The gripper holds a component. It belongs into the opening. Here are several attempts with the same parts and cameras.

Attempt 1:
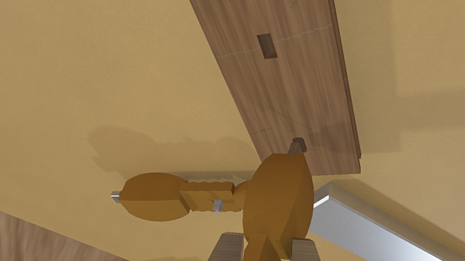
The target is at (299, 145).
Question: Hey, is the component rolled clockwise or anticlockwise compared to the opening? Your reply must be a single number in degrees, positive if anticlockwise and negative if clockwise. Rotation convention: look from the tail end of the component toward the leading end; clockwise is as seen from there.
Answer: 1

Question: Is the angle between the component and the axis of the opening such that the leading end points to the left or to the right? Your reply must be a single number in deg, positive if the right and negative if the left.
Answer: 6

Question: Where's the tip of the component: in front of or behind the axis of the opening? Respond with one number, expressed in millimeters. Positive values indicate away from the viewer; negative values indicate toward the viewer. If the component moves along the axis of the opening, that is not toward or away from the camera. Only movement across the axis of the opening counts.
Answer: -1.5

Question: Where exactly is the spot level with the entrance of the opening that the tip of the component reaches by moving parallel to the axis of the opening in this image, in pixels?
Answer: (298, 140)

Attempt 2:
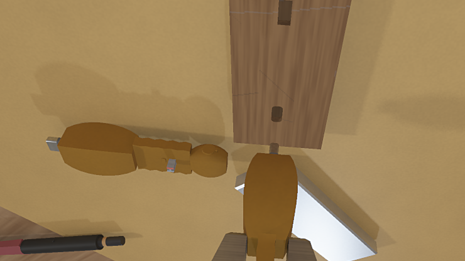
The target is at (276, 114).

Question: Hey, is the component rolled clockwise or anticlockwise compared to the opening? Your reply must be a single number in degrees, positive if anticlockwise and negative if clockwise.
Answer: 0

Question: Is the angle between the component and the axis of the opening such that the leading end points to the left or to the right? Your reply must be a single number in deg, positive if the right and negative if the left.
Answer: 0

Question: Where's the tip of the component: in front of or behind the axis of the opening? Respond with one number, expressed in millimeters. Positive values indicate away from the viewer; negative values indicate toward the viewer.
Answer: 0.0

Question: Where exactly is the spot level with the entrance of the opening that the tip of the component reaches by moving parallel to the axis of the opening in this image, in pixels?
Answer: (276, 114)

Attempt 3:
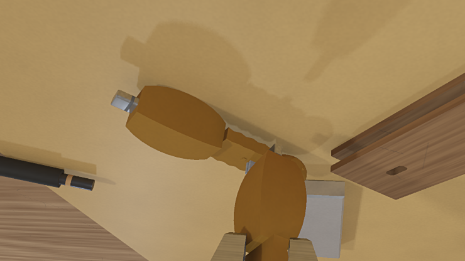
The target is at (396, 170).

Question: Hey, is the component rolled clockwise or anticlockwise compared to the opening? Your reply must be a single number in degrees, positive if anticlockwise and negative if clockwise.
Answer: 2

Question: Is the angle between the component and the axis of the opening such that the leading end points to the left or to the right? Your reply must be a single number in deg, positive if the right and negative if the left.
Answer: -3

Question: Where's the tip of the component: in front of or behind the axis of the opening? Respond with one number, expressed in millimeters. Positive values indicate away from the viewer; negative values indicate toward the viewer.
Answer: -12.2

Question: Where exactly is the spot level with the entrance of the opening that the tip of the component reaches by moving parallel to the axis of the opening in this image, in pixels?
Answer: (274, 142)

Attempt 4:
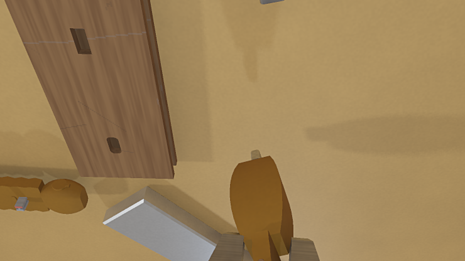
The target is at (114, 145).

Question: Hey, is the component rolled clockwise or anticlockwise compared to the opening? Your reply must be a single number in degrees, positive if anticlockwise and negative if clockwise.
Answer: 16

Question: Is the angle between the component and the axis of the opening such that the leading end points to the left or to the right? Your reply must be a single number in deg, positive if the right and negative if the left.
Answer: -4

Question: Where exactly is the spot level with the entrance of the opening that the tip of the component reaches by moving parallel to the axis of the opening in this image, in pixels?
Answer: (257, 150)

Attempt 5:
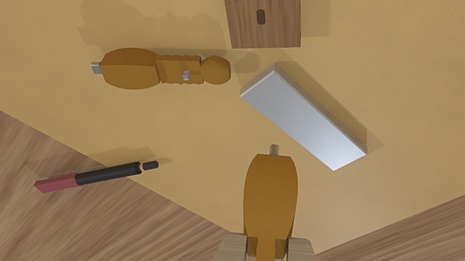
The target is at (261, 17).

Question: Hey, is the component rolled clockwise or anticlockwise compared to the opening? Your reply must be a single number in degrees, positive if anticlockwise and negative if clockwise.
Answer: -6

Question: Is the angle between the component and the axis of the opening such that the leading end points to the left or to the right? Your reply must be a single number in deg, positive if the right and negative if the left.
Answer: 0

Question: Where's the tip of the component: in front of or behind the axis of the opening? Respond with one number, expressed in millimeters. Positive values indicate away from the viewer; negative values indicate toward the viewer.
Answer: -0.8

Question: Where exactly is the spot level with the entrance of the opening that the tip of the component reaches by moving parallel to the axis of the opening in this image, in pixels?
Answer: (285, 17)

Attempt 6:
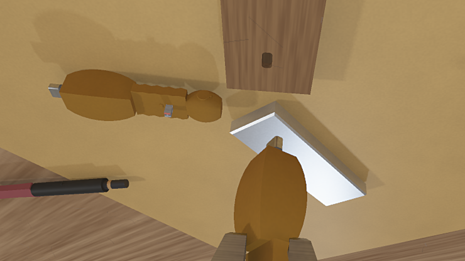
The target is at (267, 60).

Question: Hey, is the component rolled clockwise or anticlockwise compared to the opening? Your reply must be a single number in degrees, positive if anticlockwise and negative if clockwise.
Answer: -30

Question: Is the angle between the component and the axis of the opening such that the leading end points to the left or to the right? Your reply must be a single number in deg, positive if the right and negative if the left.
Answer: 0

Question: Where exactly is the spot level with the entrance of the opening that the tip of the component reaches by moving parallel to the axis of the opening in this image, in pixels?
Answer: (281, 61)
